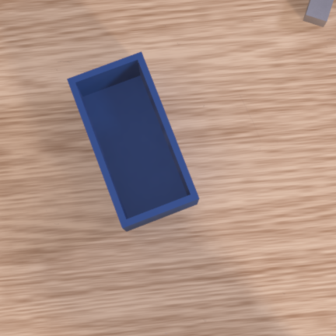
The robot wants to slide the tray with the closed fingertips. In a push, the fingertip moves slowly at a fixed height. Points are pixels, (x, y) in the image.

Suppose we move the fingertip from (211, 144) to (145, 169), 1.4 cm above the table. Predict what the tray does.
It slides, and turns clockwise by about 30° (seen from above).
